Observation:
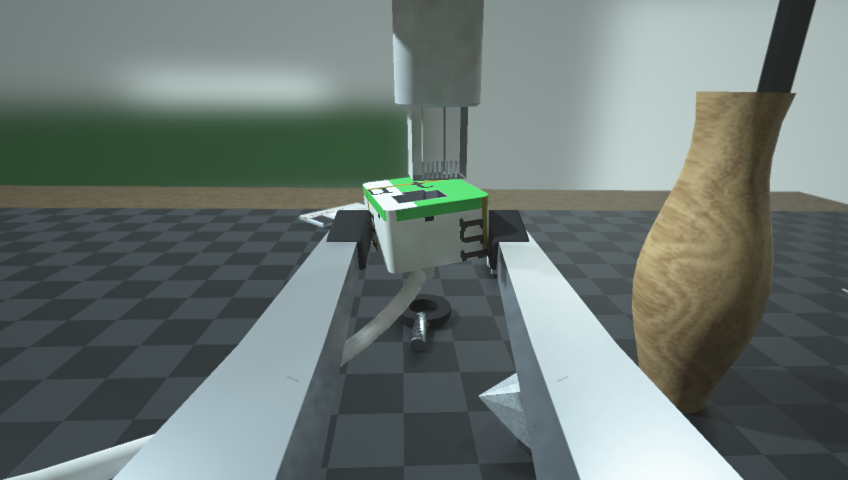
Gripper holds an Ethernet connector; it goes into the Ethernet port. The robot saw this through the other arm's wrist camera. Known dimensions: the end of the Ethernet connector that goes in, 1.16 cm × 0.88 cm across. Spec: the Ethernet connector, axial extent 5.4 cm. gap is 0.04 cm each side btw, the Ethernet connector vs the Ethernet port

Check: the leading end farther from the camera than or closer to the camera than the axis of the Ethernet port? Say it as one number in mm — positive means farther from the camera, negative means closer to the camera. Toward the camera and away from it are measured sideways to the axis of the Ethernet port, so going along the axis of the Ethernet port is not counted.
-13.0
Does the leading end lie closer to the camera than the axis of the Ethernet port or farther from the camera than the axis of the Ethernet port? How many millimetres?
13.0 mm closer
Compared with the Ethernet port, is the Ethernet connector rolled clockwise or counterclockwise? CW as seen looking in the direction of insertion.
clockwise
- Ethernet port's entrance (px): (419, 196)
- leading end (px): (436, 177)
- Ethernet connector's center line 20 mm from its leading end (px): (437, 79)
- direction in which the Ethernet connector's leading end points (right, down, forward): [0.01, 0.94, 0.35]
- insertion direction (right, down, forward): [0.06, 0.93, 0.35]
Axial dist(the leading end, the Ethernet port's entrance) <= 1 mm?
no
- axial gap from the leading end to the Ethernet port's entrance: 7.6 mm
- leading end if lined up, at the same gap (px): (417, 166)
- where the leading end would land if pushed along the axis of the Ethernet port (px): (438, 210)
